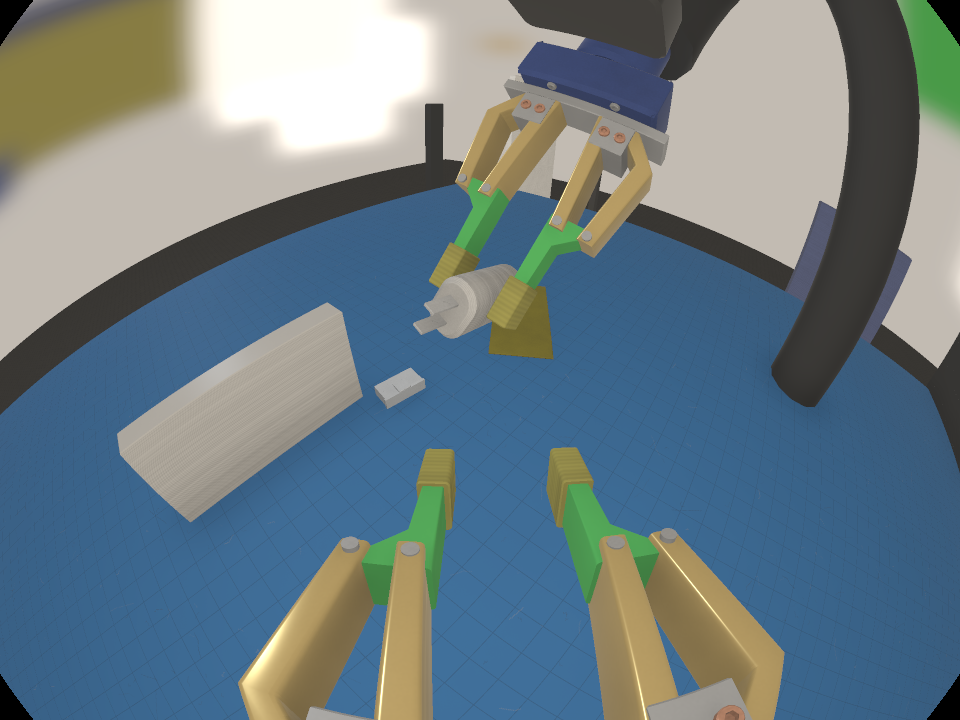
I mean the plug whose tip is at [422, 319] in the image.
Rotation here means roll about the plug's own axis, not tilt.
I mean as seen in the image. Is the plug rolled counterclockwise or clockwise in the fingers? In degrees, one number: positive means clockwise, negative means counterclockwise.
15.2

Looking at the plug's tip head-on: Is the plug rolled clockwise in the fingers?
yes

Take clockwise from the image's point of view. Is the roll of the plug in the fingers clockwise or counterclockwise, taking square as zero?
clockwise

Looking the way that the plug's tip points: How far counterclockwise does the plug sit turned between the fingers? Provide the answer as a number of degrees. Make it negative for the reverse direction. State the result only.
15.2
